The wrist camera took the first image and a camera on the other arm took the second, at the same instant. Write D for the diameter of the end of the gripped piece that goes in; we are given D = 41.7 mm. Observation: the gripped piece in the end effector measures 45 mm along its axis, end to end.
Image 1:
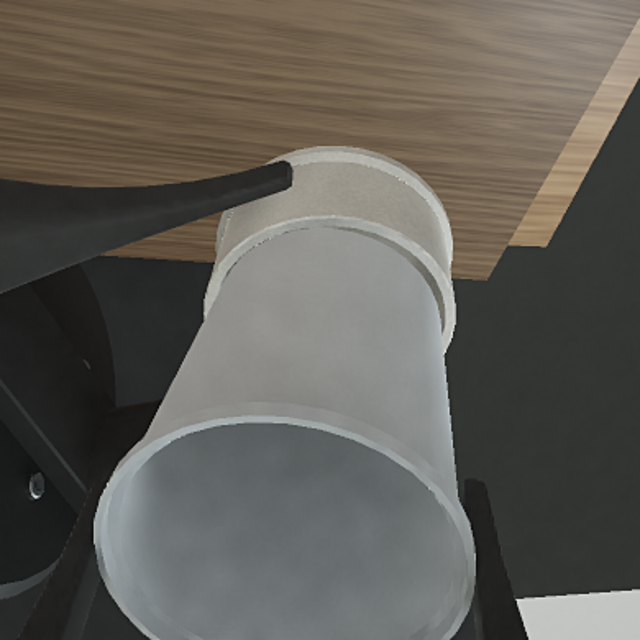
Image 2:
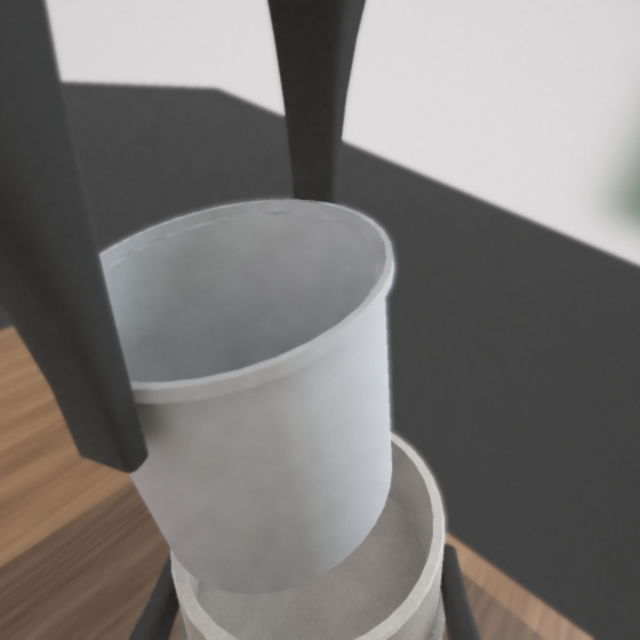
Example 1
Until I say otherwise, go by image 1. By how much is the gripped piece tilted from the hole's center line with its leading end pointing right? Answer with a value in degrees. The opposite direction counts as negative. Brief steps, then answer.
Leading end at (328, 325)
30 mm back along its center line: (301, 466)
If it were straight, that would be at (317, 477)
The difference has a component of 16.7 px left
At about 6.82 px/mm, that's 16.7 / 6.82 = 2.4 mm
Its back end leans asin(2.4 / 30) = 5° that way, so its leading end points right
Final answer: 5
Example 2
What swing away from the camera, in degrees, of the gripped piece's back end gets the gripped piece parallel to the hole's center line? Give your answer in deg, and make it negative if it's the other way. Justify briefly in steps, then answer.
If it were straight, the gripped piece would be seen about 45° from end-on
It's seen about 41° from end-on
Its back end leans 45 - 41 = 4° towards the camera, so its leading end points away from the camera
Final answer: 4
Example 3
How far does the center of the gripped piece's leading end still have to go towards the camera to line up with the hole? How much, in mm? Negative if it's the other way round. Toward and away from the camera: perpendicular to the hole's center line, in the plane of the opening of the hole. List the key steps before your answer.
Image 1: leading end at (328, 325), hole at (330, 320)
Image 2: leading end at (280, 471), hole at (310, 509)
Let g be the gap along the axis, d the offset away from image 1's camera, and s the offset to the right in image 1
s ≈ -0.3 mm
In image 1 it looks 0.8 mm out along the axis: 0.7 g + 0.72 d = 0.8
In image 2 it looks 6.9 mm out along the axis: 0.6 g - 0.44 d + 0.66 s = 6.9
Solving: g = 7.4 mm, d = -6.1 mm
Final answer: -6.1
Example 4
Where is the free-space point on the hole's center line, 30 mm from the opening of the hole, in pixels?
(320, 459)
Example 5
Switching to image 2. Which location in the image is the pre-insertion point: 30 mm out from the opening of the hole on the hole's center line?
(302, 383)
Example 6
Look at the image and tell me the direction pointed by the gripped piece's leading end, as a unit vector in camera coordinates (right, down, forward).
[0.10, 0.89, 0.44]
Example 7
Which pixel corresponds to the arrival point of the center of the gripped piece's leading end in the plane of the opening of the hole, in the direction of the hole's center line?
(282, 499)
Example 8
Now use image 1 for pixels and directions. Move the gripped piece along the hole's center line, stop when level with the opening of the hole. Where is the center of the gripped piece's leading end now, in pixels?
(330, 296)
